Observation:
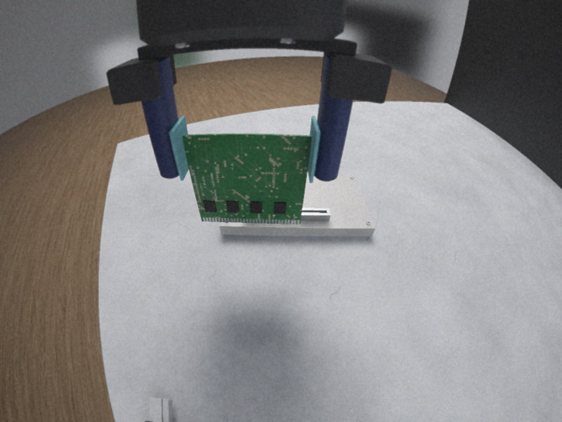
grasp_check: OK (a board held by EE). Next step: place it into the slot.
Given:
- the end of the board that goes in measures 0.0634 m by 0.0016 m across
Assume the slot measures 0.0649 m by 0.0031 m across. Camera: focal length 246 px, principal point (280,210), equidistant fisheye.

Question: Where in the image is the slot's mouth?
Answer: (287,210)
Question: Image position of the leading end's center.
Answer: (250,222)
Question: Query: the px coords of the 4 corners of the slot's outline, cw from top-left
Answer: (246,208), (326,210), (327,213), (246,211)
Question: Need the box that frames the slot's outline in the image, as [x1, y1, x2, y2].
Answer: [246, 208, 327, 213]
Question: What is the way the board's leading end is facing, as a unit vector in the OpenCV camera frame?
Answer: [-0.04, 0.71, 0.70]
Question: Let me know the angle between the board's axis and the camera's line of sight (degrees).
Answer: 43
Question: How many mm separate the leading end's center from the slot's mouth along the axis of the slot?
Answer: 22 mm
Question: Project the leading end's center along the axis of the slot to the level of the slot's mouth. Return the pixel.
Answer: (251,243)
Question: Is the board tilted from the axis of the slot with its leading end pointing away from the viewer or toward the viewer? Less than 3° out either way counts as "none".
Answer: none
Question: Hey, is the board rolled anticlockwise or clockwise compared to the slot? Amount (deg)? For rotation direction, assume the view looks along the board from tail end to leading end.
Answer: 0°
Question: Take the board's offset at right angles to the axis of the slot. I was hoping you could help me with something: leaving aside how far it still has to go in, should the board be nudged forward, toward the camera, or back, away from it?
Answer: back
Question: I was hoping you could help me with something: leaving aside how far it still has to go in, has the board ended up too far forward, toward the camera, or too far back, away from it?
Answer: forward
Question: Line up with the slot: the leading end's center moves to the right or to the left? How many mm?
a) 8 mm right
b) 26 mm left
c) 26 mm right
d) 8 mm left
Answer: c
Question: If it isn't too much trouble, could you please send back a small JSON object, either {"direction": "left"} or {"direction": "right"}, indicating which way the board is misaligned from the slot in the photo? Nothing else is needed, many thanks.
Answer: {"direction": "left"}
